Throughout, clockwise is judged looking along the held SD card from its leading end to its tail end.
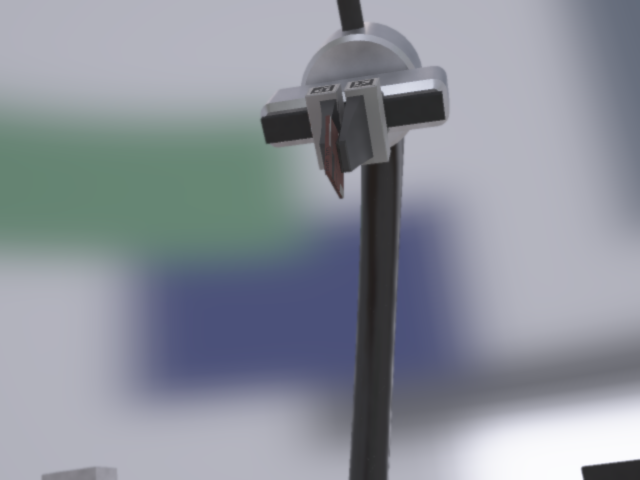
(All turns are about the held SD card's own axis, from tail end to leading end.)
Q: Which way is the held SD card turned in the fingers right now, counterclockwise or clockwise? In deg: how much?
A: counterclockwise, 4 degrees

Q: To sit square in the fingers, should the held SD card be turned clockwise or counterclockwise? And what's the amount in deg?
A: clockwise, 4 degrees
